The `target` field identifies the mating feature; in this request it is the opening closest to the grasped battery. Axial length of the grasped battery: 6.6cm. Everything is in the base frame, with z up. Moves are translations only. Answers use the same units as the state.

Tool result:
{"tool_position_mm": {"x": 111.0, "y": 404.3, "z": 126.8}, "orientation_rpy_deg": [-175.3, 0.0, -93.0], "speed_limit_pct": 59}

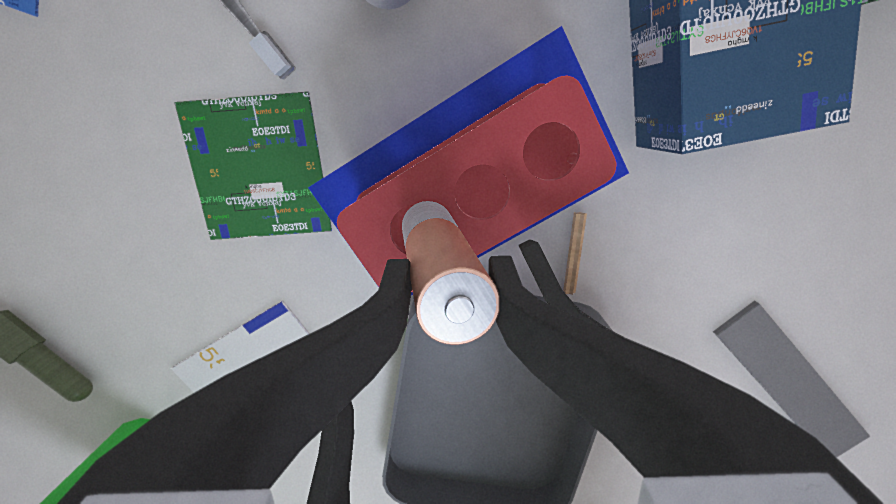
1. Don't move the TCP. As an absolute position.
{"x": 111.0, "y": 404.3, "z": 126.8}
